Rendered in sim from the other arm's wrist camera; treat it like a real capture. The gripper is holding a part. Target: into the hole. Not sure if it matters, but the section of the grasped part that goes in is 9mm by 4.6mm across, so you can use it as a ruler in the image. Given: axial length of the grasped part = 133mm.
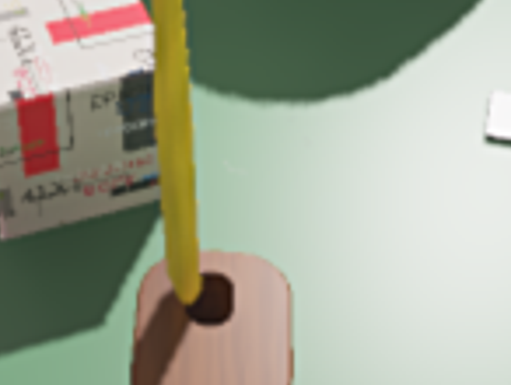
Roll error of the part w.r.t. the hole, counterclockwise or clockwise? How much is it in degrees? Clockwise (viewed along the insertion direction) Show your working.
Across its leading end, its midline runs from (177, 295) to (190, 290)
Matched to the hole, that would run from (177, 292) to (191, 292)
So it's rolled about 28° counterclockwise
So: 28 deg counterclockwise
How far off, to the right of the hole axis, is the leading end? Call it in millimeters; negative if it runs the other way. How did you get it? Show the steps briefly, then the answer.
Leading end at (184, 292), hole at (210, 298)
Gap along the axis ≈ 0.2 mm
Pushed straight in, it lands at (184, 293)
Its miss has a component of 26.1 px left
Scale that way ≈ 5.28 px/mm
Offset = 26.1 / 5.28 = 4.9 mm
So: -4.9
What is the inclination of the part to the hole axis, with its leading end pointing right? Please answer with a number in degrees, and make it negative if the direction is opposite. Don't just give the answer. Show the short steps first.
Leading end at (184, 292)
50 mm back along its center line: (172, 99)
If it were straight, that would be at (184, 99)
The difference has a component of 11.5 px left
At about 6.08 px/mm, that's 11.5 / 6.08 = 1.9 mm
Its back end leans asin(1.9 / 50) = 2° that way, so its leading end points right
So: 2
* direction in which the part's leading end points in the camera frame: [0.01, 0.72, 0.70]
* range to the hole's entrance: 26.4 cm
